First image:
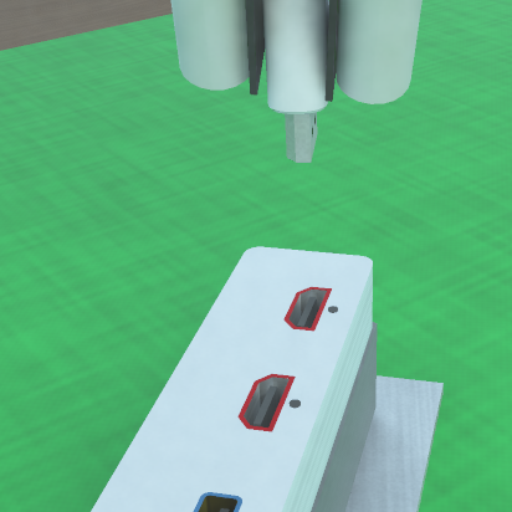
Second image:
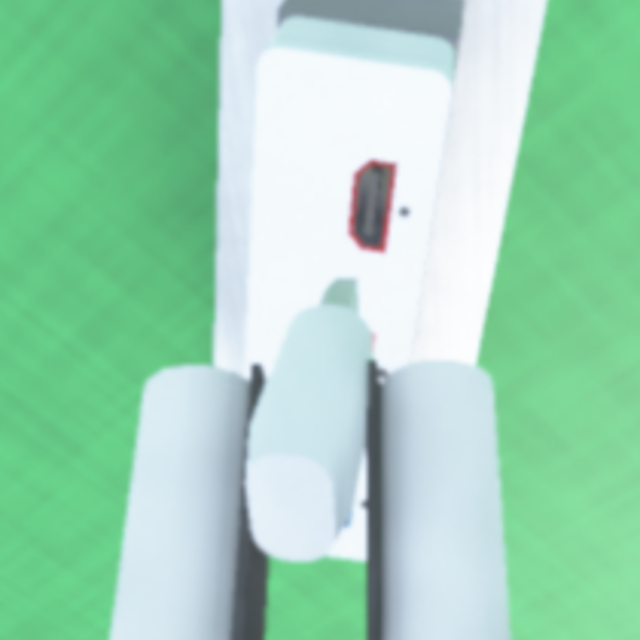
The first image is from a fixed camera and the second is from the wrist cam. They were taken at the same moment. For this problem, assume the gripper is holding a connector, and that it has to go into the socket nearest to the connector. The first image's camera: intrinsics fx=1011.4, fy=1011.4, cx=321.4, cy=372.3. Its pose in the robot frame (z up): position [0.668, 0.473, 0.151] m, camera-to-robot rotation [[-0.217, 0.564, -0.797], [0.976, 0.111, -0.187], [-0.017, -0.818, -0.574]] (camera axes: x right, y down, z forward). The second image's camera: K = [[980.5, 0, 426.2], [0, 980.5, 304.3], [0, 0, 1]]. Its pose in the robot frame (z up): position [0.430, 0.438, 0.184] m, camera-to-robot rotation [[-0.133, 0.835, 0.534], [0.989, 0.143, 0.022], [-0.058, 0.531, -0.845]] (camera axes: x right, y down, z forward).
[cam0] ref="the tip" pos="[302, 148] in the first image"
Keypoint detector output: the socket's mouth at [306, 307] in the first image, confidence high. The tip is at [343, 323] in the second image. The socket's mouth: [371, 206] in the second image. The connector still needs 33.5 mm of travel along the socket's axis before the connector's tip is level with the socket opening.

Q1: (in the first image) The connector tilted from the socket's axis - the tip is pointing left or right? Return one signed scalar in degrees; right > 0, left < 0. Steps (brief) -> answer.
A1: Tip at [302, 148]
20 mm back along its center line: [297, 35]
If it were straight, that would be at [298, 36]
The difference has a component of 1.0 px left
At about 5.91 px/mm, that's 1.0 / 5.91 = 0.2 mm
Its back end leans asin(0.2 / 20) = 1° that way, so its tip points right
So: 1
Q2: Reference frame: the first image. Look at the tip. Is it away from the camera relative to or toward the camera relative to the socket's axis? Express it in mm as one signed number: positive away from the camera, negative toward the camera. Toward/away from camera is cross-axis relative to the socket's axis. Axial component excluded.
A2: -0.1
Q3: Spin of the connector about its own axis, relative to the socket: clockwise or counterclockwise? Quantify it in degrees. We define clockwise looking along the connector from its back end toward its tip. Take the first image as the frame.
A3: 8° counterclockwise
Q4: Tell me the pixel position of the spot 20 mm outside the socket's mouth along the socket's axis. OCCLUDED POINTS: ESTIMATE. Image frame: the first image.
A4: [304, 216]
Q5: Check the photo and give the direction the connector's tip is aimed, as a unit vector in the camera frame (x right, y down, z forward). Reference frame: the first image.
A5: [0.03, 0.84, 0.54]
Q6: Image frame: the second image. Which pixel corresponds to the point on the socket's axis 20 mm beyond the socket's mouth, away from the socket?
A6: [355, 270]
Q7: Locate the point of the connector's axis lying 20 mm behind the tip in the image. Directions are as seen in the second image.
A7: [317, 416]
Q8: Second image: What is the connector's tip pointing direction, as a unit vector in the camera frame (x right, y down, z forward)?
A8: [0.07, -0.50, 0.86]
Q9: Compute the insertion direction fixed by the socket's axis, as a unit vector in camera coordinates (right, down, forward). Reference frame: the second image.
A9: [0.06, -0.53, 0.85]
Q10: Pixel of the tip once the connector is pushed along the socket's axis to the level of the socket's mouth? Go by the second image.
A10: [371, 207]
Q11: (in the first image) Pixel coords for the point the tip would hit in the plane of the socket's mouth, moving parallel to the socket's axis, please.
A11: [306, 307]
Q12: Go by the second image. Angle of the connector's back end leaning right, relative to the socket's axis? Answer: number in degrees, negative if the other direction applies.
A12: -1
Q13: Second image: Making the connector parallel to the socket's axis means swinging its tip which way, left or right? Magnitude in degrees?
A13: 1° left
